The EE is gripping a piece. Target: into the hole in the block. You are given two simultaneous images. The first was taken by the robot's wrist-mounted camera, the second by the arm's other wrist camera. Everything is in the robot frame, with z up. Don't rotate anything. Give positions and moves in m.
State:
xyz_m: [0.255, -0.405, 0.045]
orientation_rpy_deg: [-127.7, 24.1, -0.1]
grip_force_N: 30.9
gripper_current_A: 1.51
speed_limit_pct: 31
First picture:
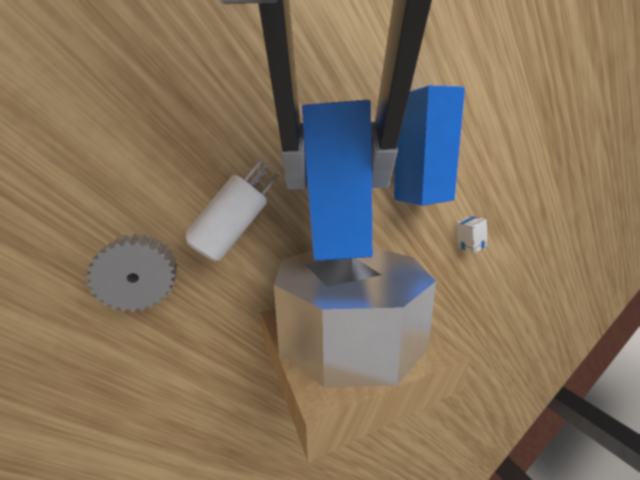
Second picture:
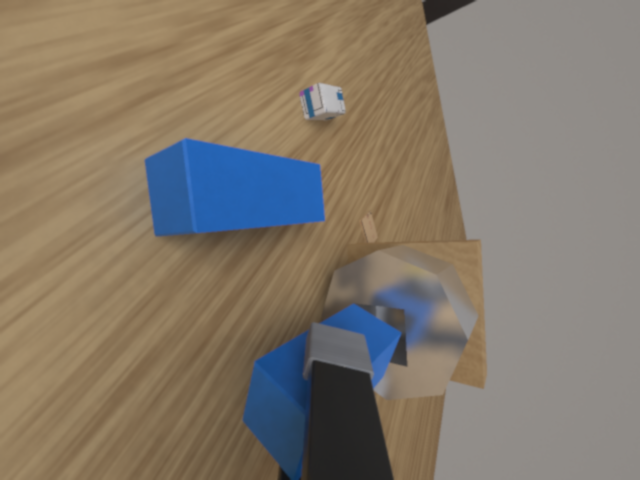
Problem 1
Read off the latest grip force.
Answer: 30.9 N

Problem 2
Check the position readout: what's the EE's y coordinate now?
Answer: -0.405 m
